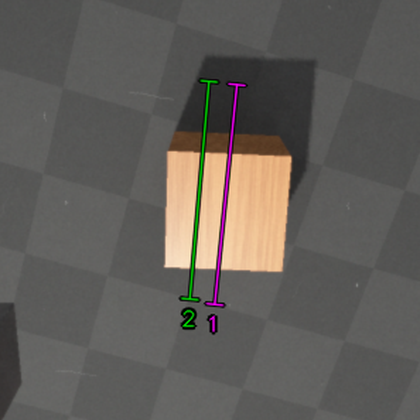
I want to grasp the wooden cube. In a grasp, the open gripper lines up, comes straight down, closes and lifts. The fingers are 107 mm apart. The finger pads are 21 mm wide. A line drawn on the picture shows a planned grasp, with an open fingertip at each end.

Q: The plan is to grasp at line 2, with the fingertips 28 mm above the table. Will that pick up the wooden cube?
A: Yes.
